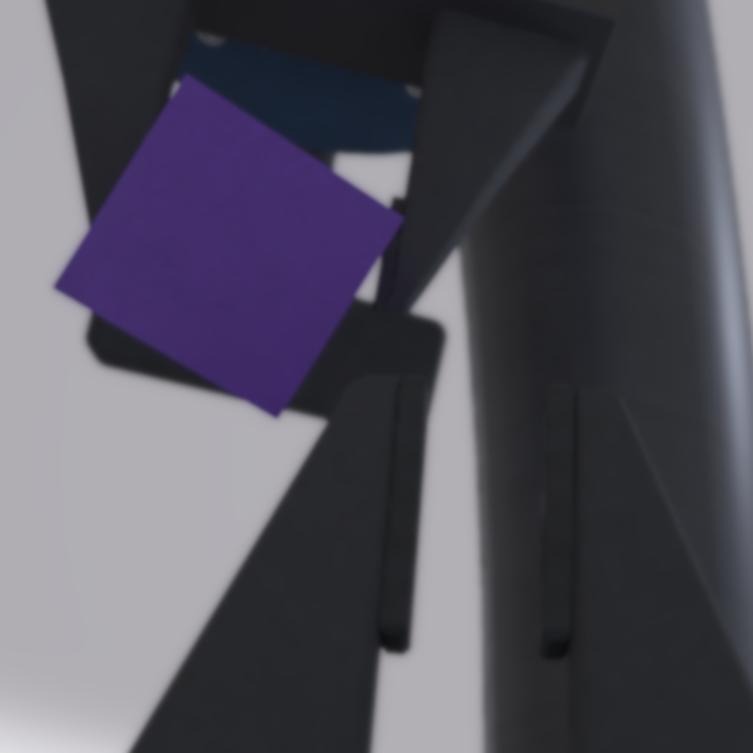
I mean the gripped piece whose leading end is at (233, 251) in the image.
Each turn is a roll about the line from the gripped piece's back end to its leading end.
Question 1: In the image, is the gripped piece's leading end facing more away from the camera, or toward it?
toward
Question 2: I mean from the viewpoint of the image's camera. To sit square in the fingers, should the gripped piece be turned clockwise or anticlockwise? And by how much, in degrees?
anticlockwise, 21°
